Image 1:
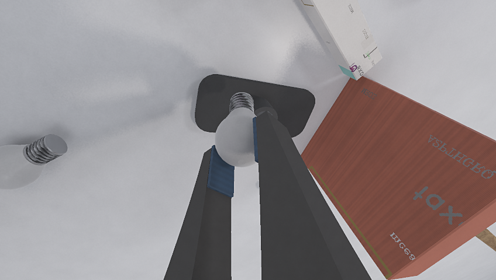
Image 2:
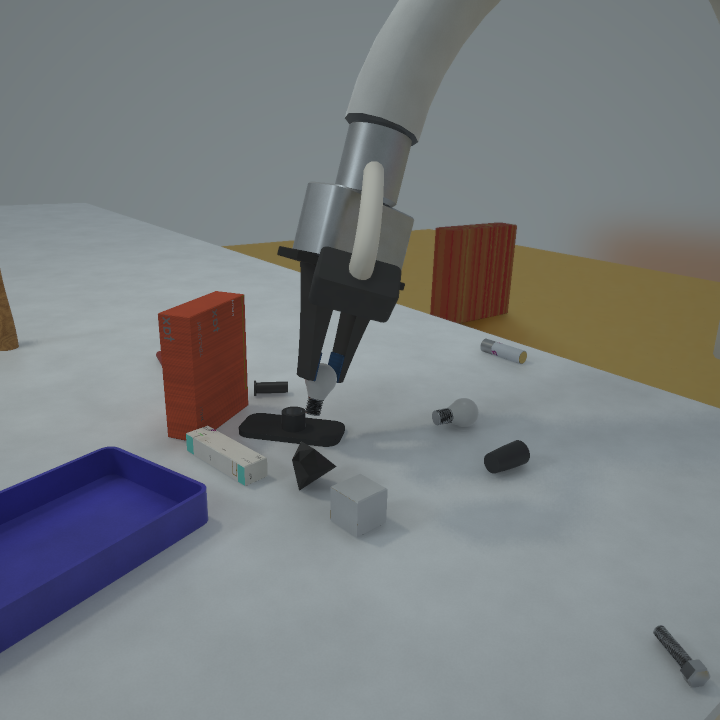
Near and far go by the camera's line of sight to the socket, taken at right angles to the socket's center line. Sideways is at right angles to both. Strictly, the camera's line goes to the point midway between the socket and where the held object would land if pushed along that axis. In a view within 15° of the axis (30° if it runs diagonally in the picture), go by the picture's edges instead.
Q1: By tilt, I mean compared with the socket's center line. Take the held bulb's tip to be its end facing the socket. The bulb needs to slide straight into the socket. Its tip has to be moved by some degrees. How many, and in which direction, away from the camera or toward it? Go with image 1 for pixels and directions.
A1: 5 degrees, away from the camera.

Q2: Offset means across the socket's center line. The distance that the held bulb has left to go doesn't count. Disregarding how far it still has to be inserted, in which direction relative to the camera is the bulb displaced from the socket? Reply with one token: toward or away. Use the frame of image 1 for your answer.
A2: toward

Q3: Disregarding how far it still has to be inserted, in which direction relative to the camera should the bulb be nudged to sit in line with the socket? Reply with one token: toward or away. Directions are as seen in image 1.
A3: away

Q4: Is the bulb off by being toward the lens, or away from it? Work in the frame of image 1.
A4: Toward the lens, 21 mm.

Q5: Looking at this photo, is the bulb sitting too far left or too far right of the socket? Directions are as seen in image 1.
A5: It's sitting too far left.

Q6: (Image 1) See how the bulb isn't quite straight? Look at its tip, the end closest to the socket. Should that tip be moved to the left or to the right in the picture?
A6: Left

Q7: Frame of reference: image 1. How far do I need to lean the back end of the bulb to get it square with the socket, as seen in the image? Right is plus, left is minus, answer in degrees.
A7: 18°
